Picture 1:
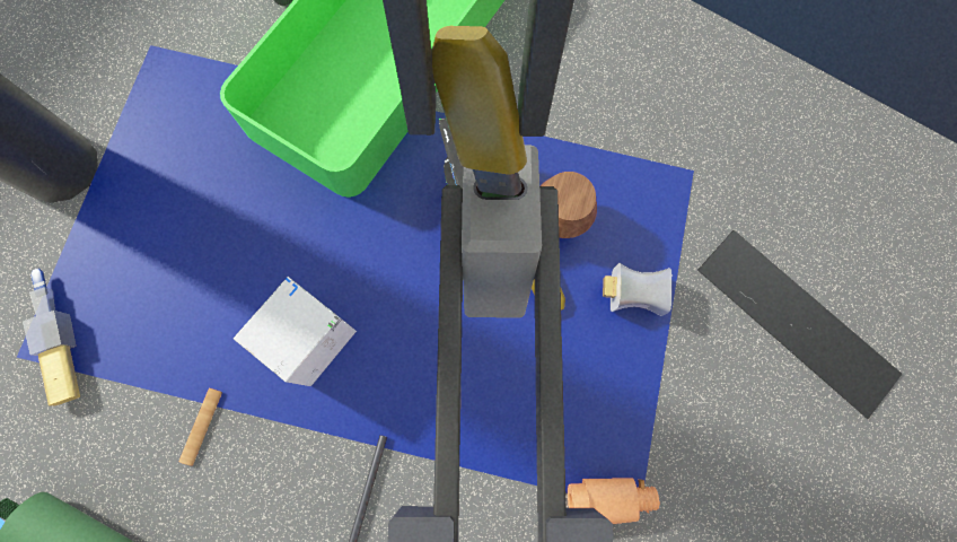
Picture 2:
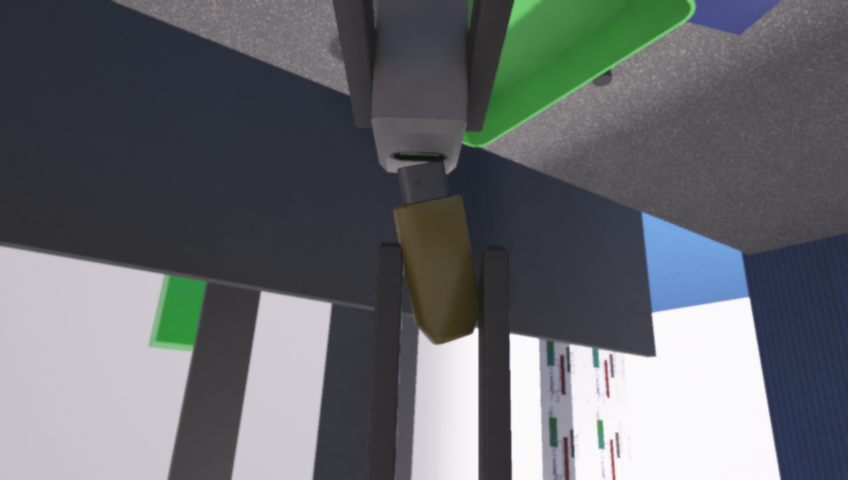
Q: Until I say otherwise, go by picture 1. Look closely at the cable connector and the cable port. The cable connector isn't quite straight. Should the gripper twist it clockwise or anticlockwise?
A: anticlockwise
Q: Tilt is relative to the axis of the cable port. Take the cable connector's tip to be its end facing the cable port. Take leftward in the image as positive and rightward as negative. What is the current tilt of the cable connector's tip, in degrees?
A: -13.7°
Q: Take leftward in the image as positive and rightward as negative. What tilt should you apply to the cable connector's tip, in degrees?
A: 13.7°
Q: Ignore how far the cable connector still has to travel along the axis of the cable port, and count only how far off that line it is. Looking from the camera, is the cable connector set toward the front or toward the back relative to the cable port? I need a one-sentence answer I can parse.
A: It is set toward the front.
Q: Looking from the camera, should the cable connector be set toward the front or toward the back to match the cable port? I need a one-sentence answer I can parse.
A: It should be set toward the back.
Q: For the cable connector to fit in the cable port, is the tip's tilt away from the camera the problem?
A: No
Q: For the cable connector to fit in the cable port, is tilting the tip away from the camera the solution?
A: Yes
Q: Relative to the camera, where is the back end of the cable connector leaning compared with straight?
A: Away from the camera
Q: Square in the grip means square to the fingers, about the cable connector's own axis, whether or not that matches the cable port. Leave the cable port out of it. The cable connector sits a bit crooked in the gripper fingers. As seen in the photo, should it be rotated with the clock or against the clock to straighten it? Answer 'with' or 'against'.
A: against
